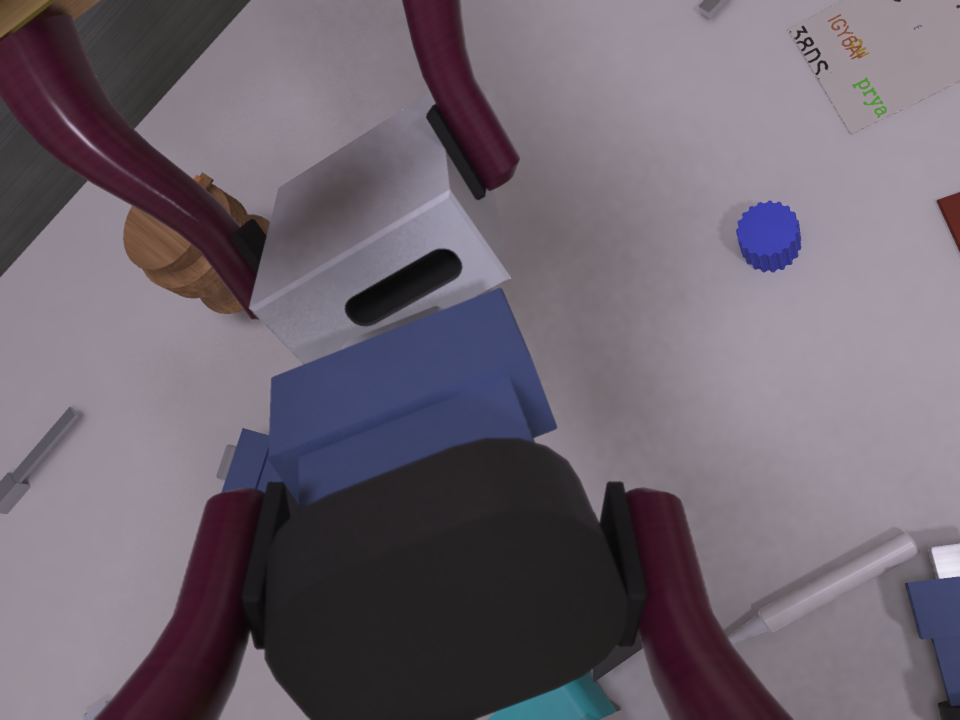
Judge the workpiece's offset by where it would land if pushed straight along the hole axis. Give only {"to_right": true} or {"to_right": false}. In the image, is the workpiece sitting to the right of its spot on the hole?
{"to_right": false}
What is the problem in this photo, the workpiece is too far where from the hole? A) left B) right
A
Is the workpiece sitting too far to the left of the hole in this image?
Yes
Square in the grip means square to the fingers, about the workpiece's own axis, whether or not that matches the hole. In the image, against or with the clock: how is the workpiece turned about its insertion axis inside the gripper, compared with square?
against the clock
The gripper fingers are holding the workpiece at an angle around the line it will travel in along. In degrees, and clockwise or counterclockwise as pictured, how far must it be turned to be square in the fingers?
20 degrees, clockwise
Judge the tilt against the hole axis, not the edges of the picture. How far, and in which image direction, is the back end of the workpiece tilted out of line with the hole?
6° to the right
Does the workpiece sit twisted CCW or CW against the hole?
It sits twisted 13° CW.
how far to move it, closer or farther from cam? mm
closer, 5.4 mm
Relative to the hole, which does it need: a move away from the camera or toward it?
toward
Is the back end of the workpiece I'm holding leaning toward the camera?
Yes.
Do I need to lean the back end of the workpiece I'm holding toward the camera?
No.
